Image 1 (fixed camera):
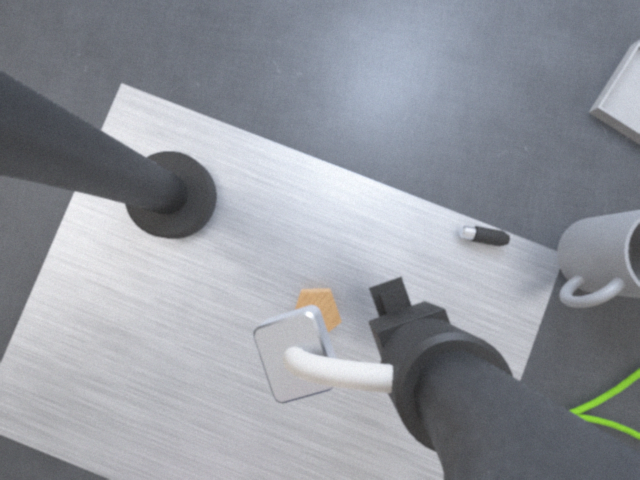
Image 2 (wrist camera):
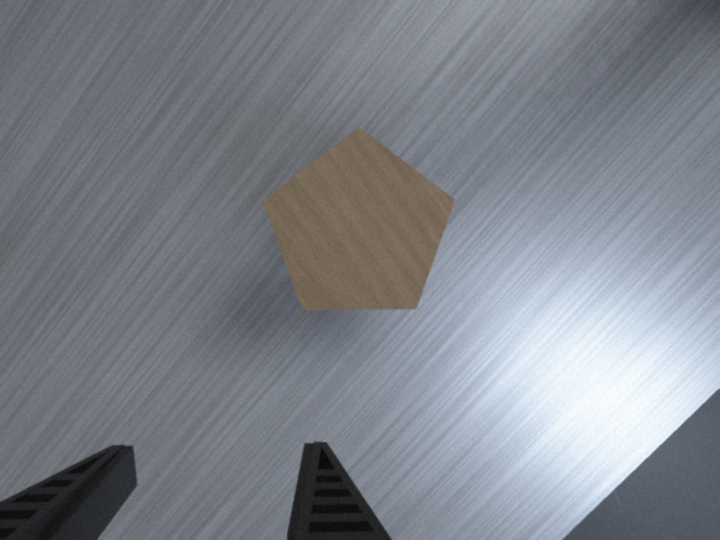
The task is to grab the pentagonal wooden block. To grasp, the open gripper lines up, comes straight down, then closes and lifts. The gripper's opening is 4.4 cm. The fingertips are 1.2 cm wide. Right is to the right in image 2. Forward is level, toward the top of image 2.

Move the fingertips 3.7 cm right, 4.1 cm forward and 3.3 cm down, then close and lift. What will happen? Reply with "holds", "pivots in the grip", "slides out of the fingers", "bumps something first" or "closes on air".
holds
